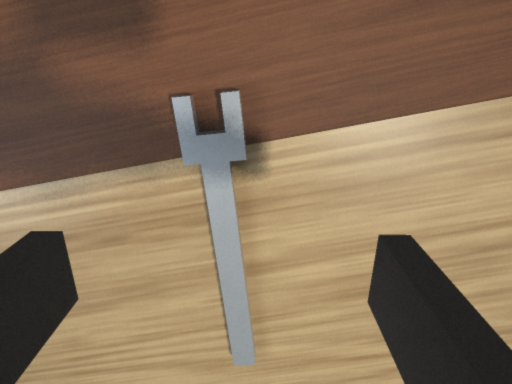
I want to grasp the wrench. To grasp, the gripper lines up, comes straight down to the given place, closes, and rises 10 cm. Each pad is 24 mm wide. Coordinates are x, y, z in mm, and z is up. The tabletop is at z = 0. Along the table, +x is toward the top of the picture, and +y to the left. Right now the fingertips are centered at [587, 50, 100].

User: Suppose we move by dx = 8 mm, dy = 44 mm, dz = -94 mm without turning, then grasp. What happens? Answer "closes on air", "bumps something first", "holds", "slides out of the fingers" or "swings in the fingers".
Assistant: bumps something first

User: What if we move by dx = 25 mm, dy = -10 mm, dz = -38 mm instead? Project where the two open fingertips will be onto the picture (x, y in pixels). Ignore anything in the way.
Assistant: [137, 152] and [372, 154]

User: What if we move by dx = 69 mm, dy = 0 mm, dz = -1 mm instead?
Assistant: [13, 2] and [409, 6]
